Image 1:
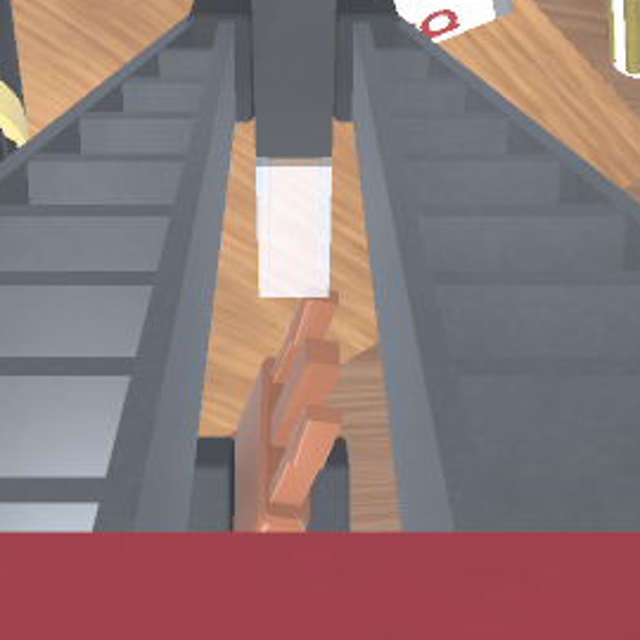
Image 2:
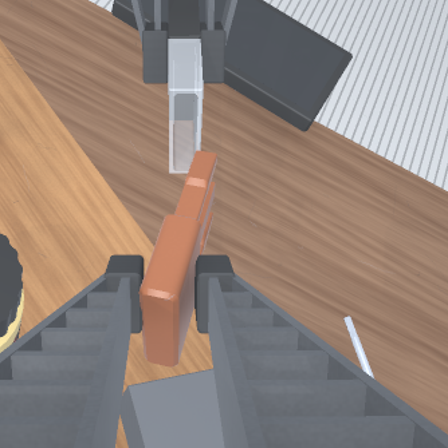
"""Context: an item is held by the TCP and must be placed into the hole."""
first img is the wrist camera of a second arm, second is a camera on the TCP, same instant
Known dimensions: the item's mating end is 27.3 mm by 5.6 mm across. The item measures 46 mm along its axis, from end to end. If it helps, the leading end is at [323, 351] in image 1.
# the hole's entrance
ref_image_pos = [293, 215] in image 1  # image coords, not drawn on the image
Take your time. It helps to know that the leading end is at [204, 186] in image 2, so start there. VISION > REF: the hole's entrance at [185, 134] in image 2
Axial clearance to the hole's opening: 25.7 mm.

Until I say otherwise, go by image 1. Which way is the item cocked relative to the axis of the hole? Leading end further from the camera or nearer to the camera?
Nearer
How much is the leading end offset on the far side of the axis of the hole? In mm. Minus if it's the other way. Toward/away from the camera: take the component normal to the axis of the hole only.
-4
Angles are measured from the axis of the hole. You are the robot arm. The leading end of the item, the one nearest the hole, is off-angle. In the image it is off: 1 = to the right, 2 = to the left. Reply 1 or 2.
1
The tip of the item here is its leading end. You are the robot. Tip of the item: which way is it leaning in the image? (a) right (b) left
a
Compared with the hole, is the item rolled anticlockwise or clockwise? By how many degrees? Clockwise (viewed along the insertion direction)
0 degrees
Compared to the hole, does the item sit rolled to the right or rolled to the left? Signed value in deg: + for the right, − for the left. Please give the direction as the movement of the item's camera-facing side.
0
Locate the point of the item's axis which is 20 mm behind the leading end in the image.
[291, 422]
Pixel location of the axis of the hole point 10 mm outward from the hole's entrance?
[293, 262]
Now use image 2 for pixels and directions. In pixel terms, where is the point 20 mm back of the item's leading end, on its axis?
[186, 244]
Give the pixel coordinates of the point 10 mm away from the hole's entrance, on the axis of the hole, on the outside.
[185, 157]
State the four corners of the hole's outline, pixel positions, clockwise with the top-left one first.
[173, 93], [198, 93], [195, 171], [173, 171]
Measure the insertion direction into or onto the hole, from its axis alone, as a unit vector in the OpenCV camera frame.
[0.00, -0.79, 0.62]
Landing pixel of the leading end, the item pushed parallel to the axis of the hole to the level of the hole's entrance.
[201, 123]
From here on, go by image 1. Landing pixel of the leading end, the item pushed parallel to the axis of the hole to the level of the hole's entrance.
[326, 236]
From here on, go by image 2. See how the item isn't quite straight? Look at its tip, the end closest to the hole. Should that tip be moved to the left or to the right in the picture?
Left
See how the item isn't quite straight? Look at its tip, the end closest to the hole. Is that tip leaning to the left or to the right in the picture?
Right
